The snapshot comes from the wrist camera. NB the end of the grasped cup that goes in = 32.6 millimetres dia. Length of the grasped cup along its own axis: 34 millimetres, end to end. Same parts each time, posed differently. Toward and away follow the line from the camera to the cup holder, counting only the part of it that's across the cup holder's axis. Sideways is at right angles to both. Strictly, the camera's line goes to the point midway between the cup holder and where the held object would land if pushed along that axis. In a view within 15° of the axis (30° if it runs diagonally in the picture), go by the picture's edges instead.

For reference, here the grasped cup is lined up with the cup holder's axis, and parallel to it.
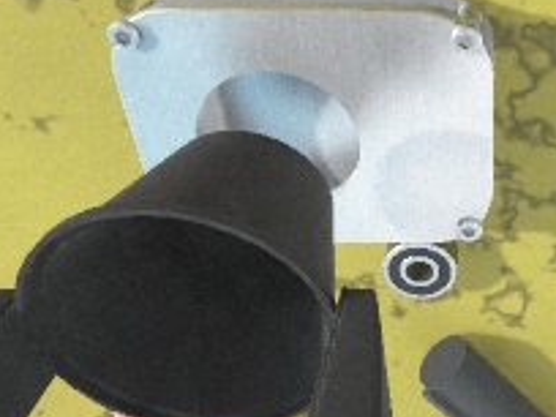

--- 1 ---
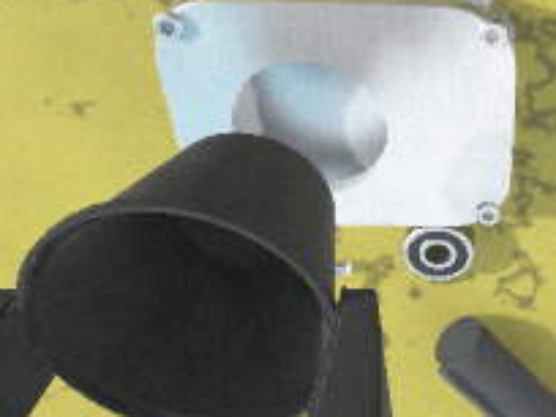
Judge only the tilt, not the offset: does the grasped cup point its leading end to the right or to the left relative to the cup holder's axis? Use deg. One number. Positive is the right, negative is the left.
1.3
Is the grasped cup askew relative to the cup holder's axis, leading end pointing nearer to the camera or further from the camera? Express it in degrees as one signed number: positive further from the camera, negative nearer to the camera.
1.8
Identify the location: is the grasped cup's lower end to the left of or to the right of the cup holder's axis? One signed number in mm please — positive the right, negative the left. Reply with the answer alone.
-5
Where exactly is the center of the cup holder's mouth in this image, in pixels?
(310, 131)
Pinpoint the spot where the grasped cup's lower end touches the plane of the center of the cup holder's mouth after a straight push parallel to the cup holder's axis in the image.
(289, 126)

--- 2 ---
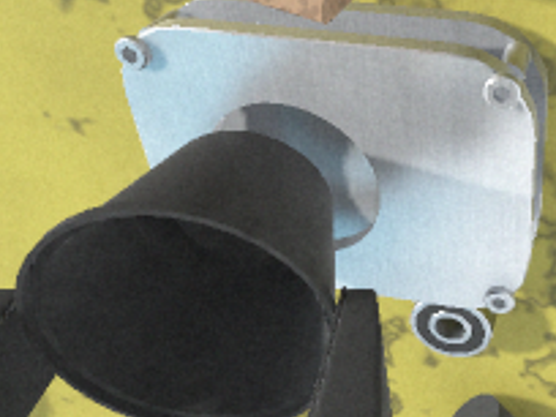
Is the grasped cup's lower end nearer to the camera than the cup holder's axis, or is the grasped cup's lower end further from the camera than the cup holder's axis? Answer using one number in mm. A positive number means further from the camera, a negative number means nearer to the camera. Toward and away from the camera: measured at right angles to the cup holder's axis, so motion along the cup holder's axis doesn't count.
6
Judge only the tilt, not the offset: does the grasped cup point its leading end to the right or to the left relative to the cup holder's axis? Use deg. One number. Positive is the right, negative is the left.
-8.1
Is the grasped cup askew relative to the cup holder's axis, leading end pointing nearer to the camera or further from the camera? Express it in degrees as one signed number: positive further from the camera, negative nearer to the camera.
8.0
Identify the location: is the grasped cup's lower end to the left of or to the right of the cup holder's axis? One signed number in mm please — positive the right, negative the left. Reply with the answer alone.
-4
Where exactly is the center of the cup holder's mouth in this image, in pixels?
(293, 182)
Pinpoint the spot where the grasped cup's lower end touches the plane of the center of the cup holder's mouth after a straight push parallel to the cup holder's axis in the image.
(261, 188)

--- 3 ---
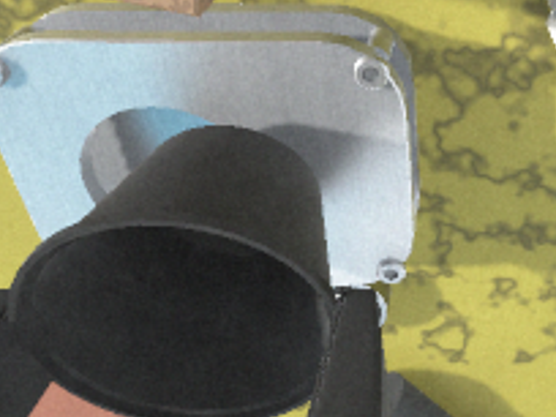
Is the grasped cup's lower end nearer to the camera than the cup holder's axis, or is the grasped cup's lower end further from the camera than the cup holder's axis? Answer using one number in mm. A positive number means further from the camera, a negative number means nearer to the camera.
-9
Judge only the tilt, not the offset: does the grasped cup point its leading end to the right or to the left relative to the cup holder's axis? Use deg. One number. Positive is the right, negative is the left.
-4.5
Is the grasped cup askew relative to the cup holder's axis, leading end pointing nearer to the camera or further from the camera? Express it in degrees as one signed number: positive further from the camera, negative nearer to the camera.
-0.6
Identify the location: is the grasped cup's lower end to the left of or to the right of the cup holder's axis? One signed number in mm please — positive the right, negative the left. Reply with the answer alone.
11
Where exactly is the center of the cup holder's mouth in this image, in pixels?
(174, 184)
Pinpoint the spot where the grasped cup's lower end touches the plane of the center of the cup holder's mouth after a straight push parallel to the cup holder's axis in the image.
(243, 178)

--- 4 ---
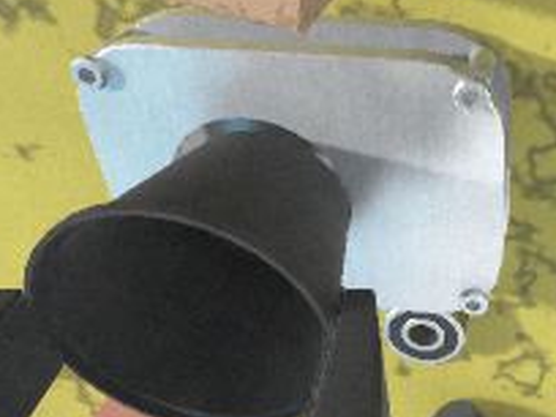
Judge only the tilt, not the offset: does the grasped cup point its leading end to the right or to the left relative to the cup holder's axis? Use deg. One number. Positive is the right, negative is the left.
0.1
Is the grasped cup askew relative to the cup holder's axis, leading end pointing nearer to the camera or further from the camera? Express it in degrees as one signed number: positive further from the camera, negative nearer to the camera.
0.1
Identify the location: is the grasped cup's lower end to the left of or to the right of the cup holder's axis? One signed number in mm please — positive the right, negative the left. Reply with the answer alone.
1
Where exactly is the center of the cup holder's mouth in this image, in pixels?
(261, 197)
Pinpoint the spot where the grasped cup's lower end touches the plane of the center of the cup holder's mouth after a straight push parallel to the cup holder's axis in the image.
(268, 200)

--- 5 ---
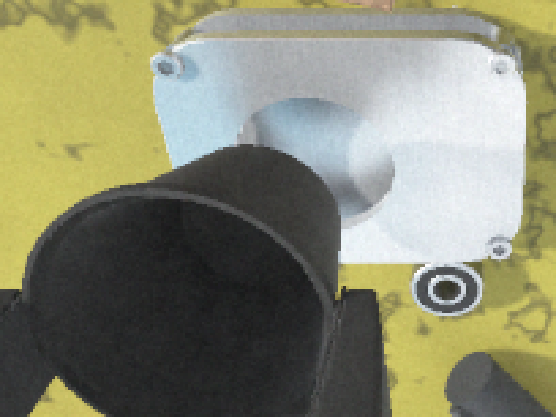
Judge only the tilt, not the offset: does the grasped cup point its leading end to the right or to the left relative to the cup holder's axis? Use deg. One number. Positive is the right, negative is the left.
6.1
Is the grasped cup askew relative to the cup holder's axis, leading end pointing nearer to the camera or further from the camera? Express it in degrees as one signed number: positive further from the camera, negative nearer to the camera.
5.7
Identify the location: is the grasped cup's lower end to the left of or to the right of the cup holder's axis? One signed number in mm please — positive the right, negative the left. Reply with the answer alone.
-6
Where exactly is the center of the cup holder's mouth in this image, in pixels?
(314, 168)
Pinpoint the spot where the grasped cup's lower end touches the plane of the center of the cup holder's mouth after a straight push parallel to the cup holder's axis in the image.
(284, 164)

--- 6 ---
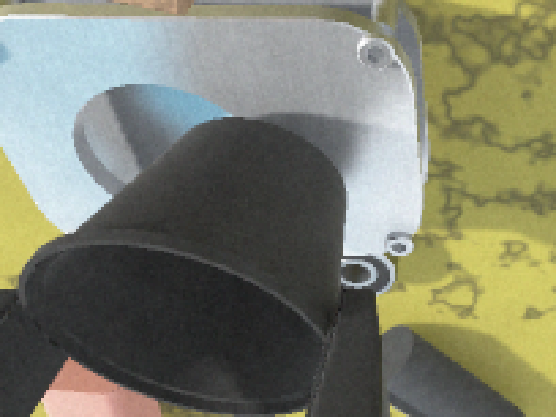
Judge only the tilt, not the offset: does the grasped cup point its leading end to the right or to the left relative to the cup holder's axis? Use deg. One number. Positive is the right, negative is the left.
4.4
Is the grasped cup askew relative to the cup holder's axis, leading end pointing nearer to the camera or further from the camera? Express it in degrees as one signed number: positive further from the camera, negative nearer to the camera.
-5.1
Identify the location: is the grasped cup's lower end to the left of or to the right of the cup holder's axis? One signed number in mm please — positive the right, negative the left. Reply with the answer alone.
16
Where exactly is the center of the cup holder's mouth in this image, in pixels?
(172, 160)
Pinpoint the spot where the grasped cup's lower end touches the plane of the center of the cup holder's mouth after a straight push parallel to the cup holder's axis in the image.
(268, 167)

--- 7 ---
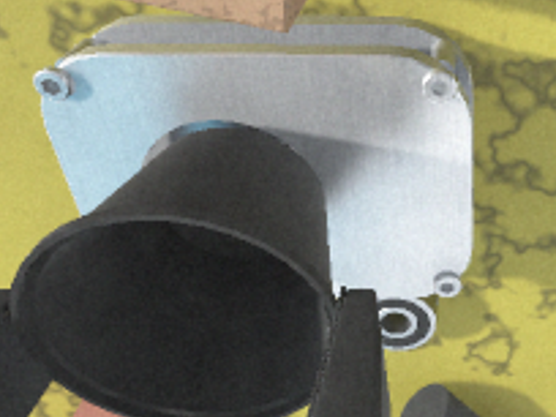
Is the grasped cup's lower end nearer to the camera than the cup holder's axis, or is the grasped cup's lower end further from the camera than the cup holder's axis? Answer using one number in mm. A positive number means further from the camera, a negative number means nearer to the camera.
-3
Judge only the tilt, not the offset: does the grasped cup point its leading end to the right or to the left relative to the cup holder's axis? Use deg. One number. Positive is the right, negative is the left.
-2.5
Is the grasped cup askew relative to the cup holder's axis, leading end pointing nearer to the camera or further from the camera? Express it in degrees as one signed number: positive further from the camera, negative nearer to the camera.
-0.1
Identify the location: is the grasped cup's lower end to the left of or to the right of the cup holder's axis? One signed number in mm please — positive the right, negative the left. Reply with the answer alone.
1
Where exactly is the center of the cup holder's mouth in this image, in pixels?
(233, 198)
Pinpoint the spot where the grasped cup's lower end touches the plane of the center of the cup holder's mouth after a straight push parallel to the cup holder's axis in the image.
(244, 190)
